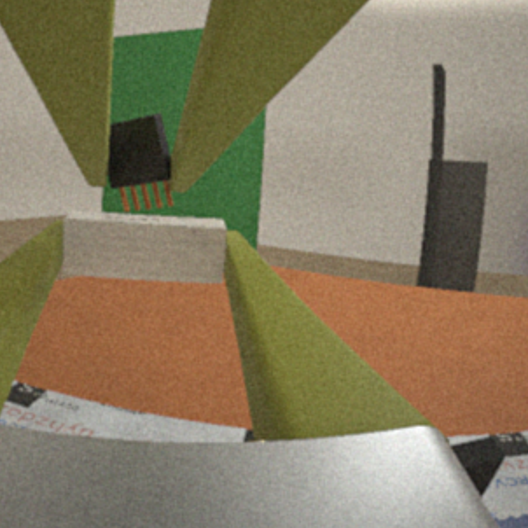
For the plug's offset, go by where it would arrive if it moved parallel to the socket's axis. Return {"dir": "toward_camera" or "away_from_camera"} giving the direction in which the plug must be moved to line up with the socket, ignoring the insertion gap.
{"dir": "away_from_camera"}
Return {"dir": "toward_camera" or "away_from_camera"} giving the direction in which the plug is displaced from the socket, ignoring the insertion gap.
{"dir": "toward_camera"}
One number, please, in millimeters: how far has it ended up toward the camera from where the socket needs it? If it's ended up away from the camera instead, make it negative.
+3.6 mm
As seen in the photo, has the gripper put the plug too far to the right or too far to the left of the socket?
It has put it too far to the right.
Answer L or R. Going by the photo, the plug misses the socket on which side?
R
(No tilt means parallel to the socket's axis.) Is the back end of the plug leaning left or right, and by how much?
Left, 16°
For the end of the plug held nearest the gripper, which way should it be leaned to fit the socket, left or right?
right
